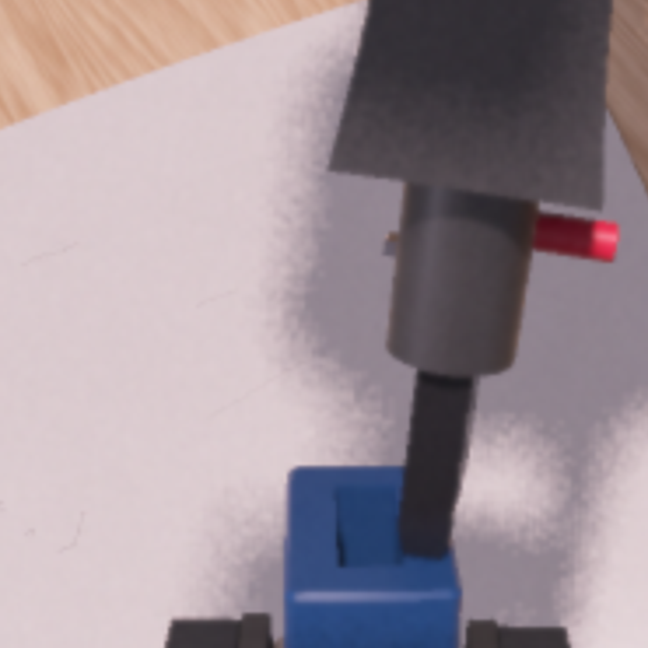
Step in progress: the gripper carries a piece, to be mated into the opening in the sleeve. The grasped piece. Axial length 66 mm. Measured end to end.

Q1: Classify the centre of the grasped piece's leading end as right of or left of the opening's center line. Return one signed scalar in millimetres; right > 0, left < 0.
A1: +4.3
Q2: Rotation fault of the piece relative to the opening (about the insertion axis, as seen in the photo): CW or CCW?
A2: CW
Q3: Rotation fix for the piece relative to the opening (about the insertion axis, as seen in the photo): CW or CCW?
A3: CCW
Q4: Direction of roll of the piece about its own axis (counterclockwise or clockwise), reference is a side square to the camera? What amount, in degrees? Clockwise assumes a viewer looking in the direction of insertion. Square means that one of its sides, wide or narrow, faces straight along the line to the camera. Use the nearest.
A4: clockwise, 3°
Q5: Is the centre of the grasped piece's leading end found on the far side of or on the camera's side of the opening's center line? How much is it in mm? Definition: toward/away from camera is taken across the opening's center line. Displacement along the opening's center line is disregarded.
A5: camera's side, 1.1 mm
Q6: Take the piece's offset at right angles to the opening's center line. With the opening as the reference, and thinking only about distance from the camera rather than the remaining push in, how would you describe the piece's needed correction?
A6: Further from the camera
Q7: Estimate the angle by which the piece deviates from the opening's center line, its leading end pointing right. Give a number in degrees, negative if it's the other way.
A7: -5
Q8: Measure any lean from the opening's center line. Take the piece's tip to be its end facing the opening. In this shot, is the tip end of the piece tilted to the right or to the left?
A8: It's tilted to the left.
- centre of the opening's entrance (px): (367, 523)
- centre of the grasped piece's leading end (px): (429, 528)
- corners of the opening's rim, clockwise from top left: (334, 485), (394, 484), (404, 566), (337, 566)
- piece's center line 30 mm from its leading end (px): (486, 97)
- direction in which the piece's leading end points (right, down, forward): [-0.11, 0.88, 0.46]
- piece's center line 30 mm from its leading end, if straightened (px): (443, 94)
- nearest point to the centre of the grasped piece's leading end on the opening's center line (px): (367, 519)
